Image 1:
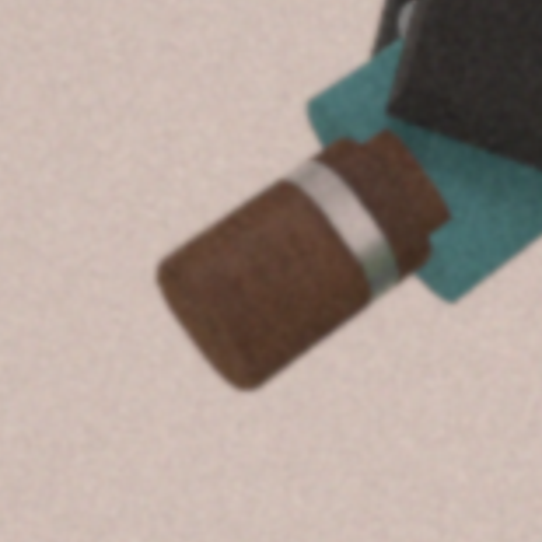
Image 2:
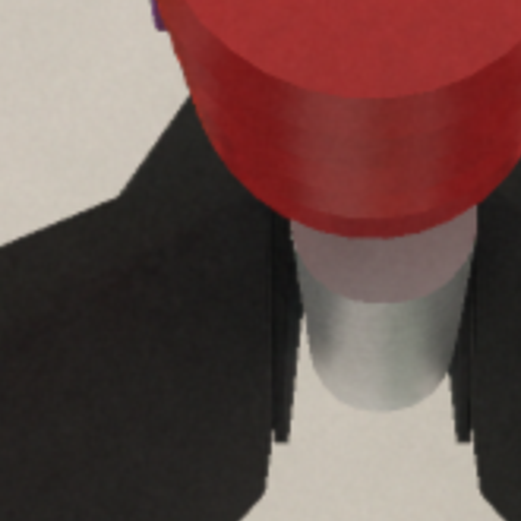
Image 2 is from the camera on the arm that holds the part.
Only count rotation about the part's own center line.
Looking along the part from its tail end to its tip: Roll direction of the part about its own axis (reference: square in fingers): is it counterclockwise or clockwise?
Counterclockwise

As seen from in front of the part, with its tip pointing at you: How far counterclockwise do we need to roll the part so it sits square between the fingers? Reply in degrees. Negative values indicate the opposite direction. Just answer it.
+4.6
